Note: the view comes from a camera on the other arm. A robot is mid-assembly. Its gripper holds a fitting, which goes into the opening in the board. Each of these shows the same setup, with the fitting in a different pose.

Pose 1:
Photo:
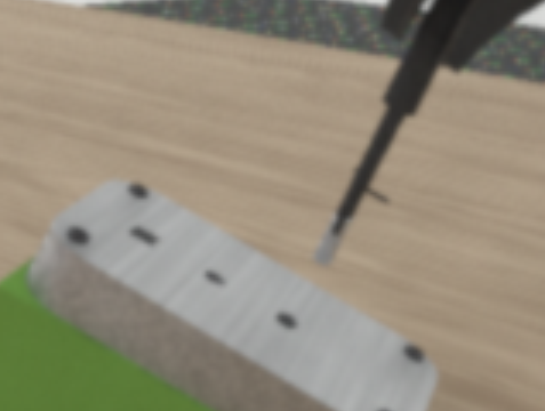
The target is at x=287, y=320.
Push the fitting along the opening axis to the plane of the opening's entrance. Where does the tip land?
x=292, y=312

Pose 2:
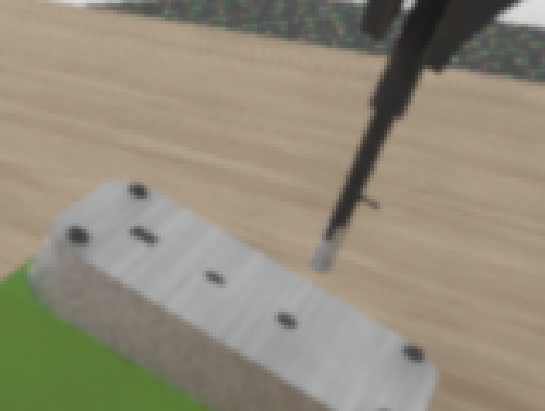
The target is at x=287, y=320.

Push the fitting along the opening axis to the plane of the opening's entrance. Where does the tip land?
x=297, y=308

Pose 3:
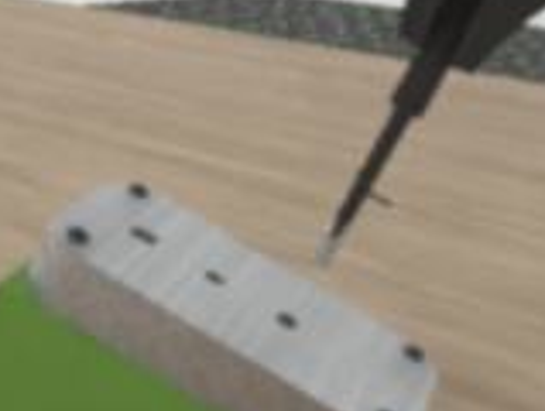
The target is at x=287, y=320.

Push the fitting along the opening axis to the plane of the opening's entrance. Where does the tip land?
x=287, y=320

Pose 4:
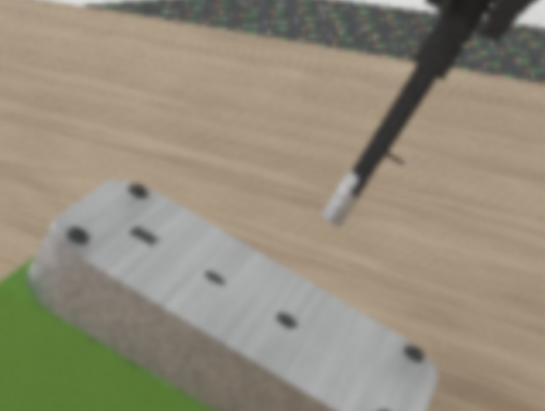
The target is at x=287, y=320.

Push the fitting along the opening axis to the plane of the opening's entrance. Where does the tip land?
x=285, y=303

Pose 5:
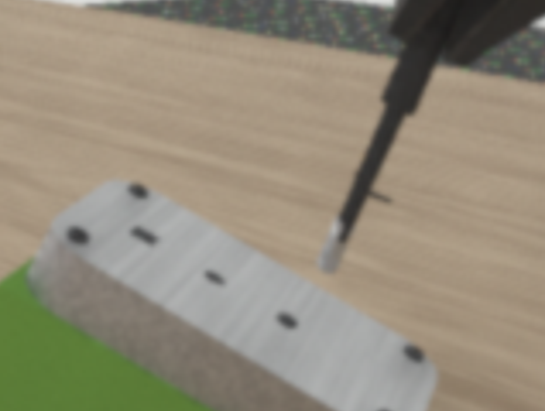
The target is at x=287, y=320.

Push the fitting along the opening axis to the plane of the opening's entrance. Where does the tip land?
x=293, y=325

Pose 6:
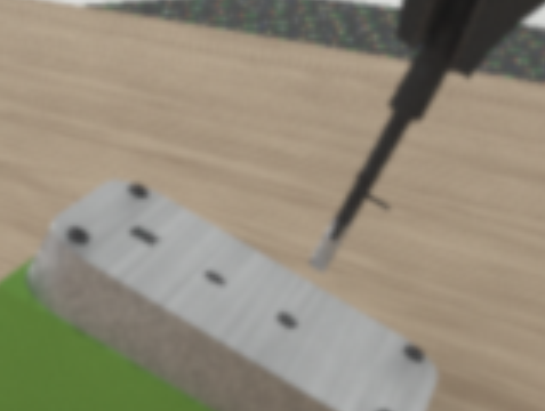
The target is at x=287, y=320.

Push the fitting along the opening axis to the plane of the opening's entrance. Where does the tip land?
x=287, y=320

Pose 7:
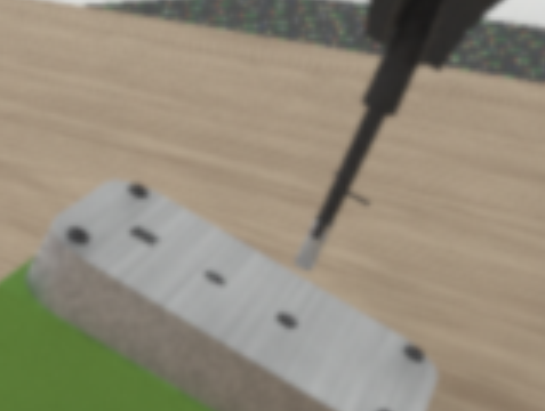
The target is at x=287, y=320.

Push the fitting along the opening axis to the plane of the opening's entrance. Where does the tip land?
x=279, y=308

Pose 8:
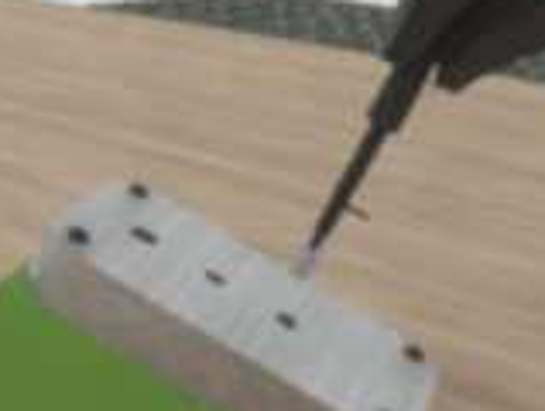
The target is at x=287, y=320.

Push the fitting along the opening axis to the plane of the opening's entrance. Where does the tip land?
x=279, y=307
